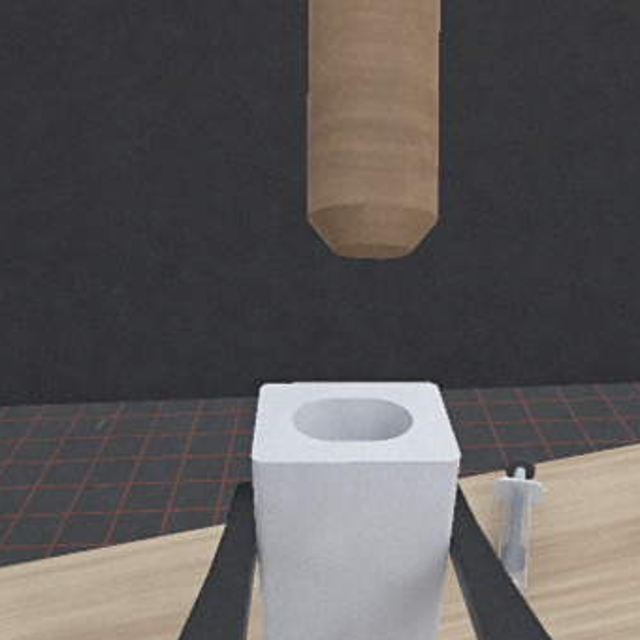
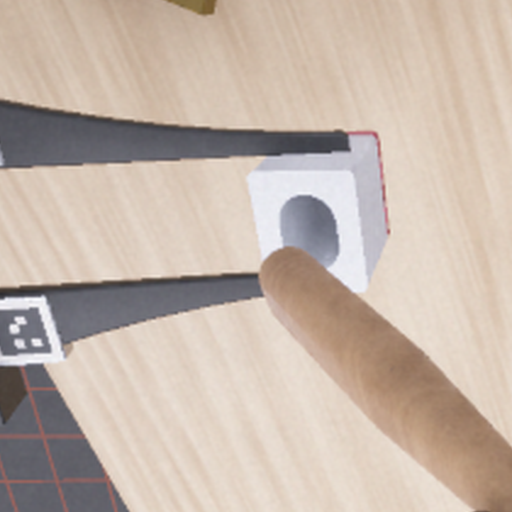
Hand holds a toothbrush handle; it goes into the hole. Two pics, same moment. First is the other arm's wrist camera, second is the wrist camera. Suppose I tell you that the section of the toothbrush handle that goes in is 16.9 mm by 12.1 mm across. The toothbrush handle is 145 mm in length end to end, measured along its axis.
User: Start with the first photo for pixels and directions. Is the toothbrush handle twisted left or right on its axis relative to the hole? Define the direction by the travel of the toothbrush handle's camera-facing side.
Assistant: right
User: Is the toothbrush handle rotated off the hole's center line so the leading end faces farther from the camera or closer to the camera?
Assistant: closer
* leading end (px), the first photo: (372, 251)
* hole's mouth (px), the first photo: (352, 418)
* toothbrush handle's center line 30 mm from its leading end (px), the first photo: (373, 16)
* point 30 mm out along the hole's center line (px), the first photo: (357, 210)
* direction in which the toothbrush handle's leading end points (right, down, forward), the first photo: [0.00, 1.00, 0.03]
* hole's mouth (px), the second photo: (309, 234)
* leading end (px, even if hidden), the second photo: (286, 280)
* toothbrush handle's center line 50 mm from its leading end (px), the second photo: (379, 369)
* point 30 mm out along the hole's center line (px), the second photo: (279, 279)
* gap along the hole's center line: 24.9 mm
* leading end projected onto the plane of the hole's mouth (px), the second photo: (310, 242)
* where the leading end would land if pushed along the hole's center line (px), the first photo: (366, 418)
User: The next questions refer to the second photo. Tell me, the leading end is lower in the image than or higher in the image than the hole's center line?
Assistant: lower
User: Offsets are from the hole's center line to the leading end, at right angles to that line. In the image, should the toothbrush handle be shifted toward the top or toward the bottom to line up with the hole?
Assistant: Toward the top
